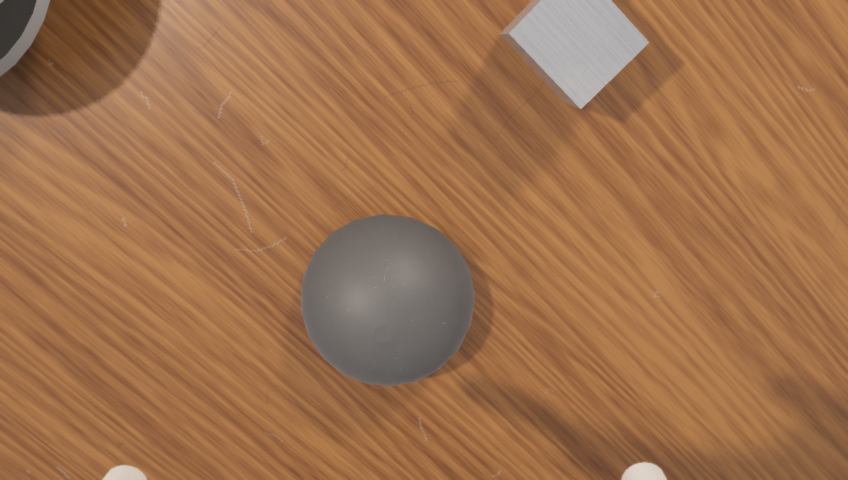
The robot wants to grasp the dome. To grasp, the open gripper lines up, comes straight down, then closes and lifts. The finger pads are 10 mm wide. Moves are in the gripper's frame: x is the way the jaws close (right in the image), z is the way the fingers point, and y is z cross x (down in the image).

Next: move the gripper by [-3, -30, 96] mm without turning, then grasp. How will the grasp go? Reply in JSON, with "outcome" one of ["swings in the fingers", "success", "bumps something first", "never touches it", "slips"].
{"outcome": "never touches it"}
